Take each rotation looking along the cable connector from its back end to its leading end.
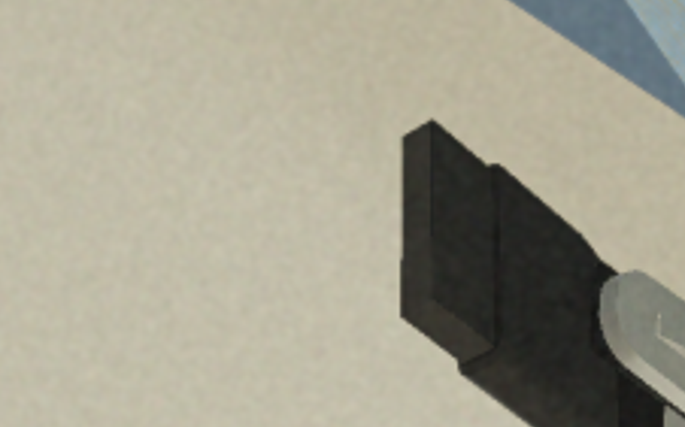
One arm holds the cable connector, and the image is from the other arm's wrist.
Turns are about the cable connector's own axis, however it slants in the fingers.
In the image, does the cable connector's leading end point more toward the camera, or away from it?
Toward
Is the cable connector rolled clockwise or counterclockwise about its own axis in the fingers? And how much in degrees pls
Clockwise, 9°
